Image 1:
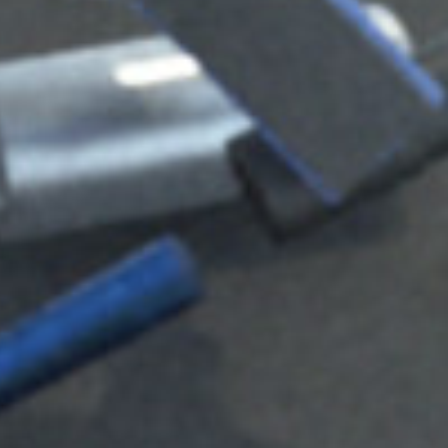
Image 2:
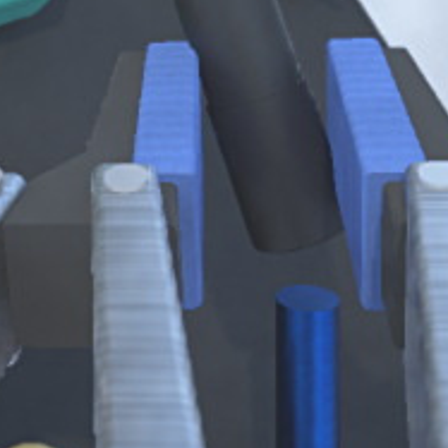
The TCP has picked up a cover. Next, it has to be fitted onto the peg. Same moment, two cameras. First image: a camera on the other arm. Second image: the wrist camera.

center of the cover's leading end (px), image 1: (251, 193)
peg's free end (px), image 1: (188, 268)
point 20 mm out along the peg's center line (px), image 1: (335, 186)
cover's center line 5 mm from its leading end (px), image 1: (288, 175)
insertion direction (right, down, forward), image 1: [-0.85, 0.46, 0.25]
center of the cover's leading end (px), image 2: (303, 230)
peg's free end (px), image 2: (307, 298)
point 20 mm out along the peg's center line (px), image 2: (307, 154)
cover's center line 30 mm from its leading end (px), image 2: (230, 17)
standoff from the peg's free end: 11 mm
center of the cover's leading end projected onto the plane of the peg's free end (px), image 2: (303, 310)
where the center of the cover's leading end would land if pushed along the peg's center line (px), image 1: (173, 237)
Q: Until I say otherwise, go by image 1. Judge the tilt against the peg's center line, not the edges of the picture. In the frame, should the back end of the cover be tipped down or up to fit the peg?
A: up
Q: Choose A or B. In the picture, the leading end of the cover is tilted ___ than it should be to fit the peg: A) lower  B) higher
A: B
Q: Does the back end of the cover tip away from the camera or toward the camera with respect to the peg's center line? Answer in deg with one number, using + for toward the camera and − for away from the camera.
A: -19
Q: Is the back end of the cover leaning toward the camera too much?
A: No
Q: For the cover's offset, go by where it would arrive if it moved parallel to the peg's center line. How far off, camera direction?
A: 1 mm too far from the camera.
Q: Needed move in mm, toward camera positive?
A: 1 mm
